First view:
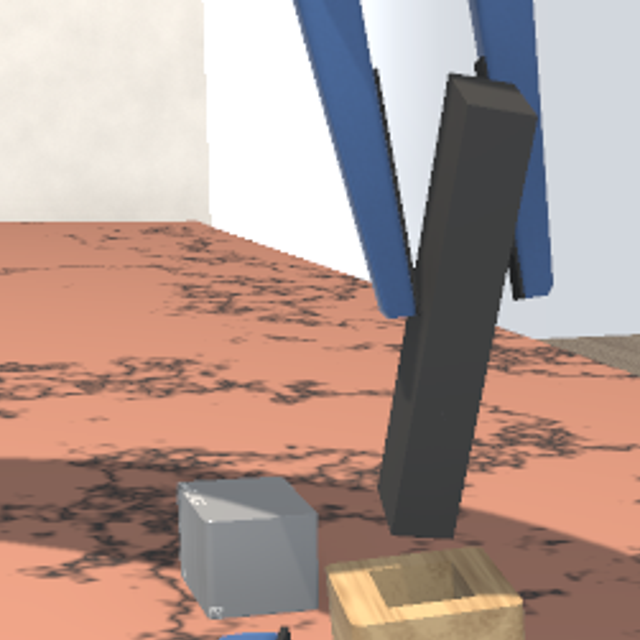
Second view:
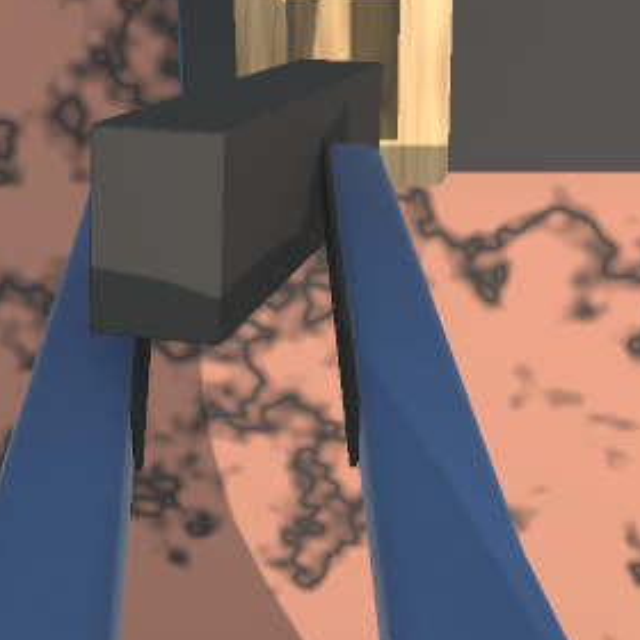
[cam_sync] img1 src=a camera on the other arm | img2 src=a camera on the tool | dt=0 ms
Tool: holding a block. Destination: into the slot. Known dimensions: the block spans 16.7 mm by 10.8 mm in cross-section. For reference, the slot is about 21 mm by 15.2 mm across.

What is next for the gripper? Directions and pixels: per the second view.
Swing the block's back end 11° right and 14° away from the camera, pivoting on its tip. Shift the block 4 mm toward the camera. Then guide it straight in.
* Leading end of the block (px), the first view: [414, 514]
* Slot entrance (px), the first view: [420, 583]
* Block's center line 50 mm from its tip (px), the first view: [464, 242]
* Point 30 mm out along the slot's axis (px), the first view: [407, 415]
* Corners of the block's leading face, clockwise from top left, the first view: [377, 489], [436, 494], [453, 540], [390, 536]
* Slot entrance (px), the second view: [342, 68]
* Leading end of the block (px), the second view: [339, 124]
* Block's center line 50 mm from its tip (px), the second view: [236, 185]
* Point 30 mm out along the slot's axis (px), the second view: [343, 151]
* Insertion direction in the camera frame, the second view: [0.06, -0.36, 0.93]
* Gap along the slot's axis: 11 mm
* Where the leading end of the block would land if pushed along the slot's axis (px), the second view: [339, 95]
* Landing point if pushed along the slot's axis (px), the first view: [419, 576]

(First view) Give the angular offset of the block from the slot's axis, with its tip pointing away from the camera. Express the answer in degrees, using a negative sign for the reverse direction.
12

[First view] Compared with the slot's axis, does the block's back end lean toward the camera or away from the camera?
Toward
